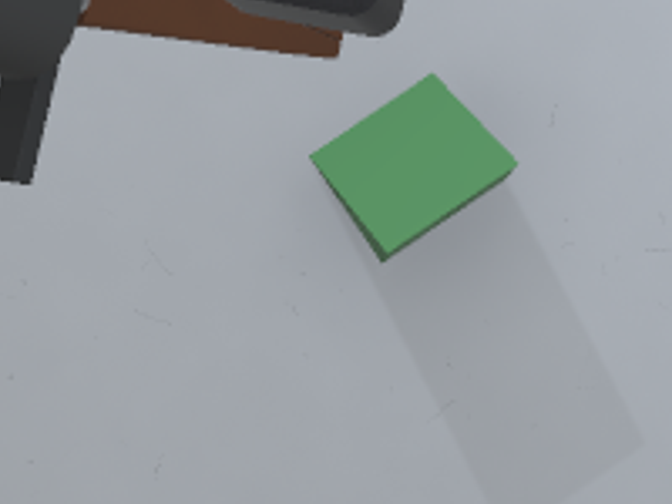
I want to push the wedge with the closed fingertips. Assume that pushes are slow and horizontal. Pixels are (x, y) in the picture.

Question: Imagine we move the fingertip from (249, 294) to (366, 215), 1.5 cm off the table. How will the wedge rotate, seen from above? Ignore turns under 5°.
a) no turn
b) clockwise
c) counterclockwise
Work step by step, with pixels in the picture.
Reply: In the picture, it goes mostly right.
The center of mass is at (420, 178).
The push's line passes through the center of mass.
Pushing right, through the center of mass, slides it with almost no turn.
Answer: a
